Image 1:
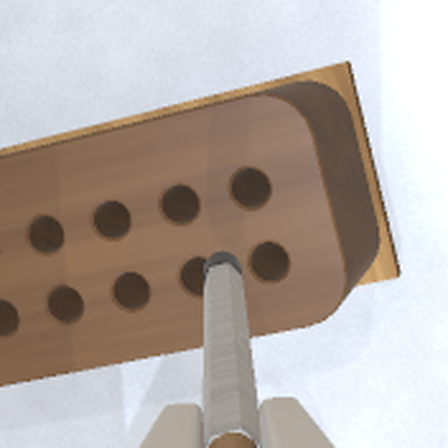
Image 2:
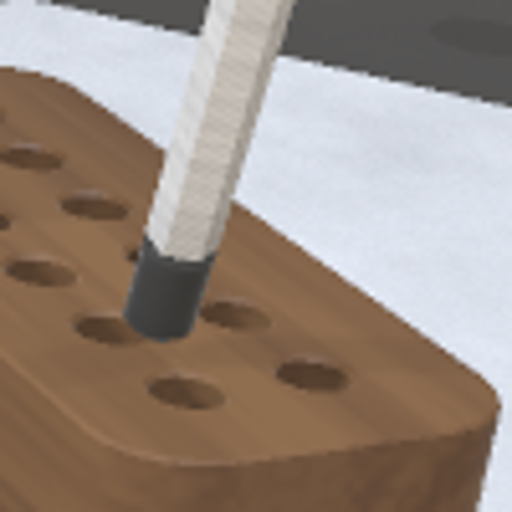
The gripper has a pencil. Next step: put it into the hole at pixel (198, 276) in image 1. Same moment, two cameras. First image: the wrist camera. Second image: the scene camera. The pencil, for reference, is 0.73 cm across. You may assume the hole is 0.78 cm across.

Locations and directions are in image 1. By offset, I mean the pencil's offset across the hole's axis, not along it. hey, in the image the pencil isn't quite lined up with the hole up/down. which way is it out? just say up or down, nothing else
up
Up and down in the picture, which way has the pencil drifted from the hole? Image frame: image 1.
Up
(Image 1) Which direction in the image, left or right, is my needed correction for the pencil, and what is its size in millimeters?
Left, 5.9 mm
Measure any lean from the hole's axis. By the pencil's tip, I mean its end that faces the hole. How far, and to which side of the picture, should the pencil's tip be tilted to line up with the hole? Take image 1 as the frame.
17° to the right
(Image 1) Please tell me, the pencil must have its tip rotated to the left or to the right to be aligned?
To the right.
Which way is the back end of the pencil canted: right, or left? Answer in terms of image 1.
It's canted right.
